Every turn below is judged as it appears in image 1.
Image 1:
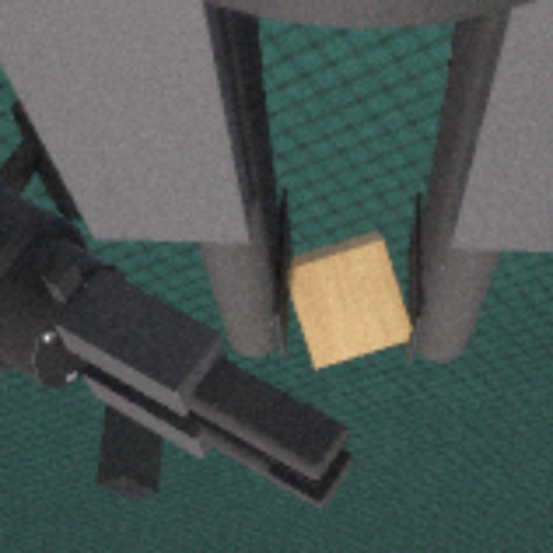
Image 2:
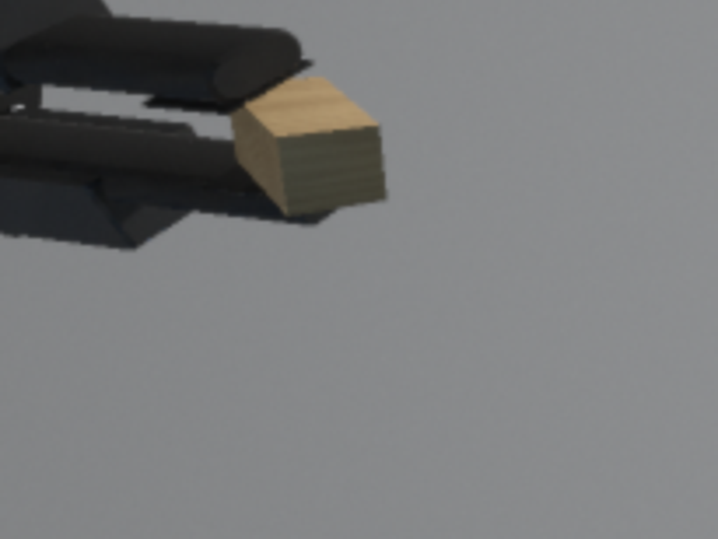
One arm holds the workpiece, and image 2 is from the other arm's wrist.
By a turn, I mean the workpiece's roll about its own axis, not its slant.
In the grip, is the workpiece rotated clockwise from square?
No
